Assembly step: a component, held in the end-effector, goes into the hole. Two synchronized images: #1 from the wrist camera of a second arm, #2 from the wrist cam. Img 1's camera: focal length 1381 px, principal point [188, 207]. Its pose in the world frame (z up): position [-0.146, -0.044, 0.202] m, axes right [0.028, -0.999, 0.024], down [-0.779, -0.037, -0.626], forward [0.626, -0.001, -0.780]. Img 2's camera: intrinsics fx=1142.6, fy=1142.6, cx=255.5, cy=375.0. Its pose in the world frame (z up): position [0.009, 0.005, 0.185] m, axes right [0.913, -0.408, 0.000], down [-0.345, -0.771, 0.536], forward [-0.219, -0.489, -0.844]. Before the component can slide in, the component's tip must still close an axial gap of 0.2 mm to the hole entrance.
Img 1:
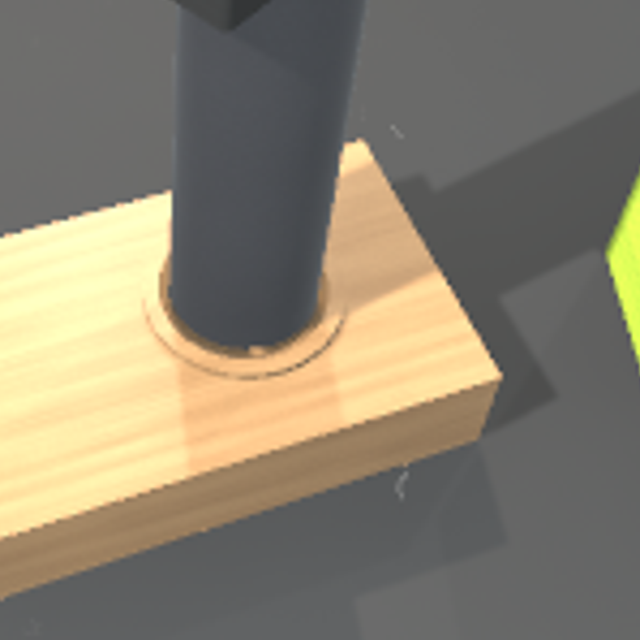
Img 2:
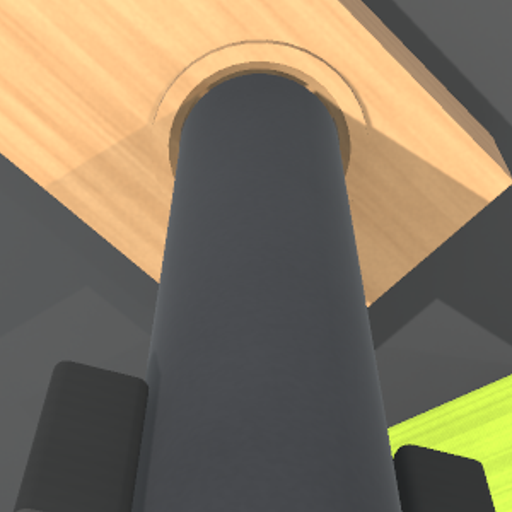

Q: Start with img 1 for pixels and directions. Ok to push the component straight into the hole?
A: Yes. It's lined up and straight, so push it straight in.
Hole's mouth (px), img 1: [243, 286]
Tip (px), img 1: [243, 286]
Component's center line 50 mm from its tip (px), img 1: [265, 65]
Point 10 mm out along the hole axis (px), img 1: [247, 249]
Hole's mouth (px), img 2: [259, 151]
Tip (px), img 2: [259, 151]
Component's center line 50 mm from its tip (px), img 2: [261, 315]
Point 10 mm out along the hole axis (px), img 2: [259, 177]
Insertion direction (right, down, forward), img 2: [0.00, -0.54, 0.84]
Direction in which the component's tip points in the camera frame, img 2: [0.00, -0.54, 0.84]
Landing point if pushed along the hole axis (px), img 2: [259, 151]
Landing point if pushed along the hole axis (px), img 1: [243, 286]
